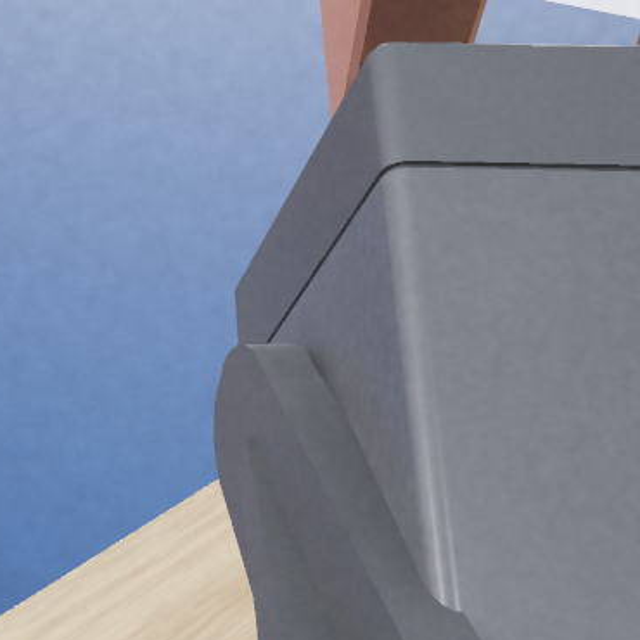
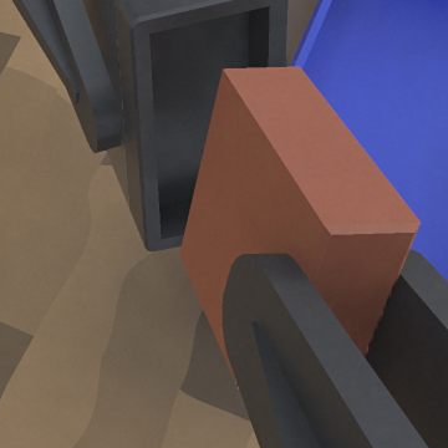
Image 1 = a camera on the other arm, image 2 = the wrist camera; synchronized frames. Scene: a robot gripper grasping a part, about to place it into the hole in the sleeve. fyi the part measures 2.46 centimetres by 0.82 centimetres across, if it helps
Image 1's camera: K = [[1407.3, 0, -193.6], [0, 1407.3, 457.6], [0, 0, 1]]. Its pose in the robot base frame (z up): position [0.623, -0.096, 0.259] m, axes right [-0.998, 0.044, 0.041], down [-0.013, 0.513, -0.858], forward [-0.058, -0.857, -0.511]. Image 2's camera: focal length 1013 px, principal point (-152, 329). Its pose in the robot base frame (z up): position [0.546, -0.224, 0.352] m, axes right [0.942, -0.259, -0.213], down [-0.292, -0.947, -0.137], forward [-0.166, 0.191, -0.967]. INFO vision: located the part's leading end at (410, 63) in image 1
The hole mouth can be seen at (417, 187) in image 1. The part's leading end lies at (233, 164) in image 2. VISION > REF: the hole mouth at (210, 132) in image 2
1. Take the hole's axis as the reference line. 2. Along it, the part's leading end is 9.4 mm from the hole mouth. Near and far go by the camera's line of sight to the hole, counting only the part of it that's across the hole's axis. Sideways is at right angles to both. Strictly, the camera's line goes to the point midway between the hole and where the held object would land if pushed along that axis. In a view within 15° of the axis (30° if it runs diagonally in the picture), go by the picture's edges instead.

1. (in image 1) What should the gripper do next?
Twist the part 12 degrees counterclockwise, as seen from its rear end. Then slide it straight in.
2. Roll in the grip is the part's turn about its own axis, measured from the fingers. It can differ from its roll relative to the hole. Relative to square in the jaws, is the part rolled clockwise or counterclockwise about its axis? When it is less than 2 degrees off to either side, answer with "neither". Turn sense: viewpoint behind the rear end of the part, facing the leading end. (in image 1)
neither
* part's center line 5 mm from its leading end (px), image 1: (404, 5)
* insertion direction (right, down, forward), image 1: [-0.04, 0.94, -0.33]
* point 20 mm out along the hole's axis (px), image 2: (264, 226)
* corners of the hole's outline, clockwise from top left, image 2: (149, 33), (269, 6), (264, 218), (161, 239)
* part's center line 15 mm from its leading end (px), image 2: (277, 241)
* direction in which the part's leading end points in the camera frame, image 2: [-0.02, -0.65, 0.76]
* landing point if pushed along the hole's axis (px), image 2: (210, 123)
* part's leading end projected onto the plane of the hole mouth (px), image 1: (424, 178)
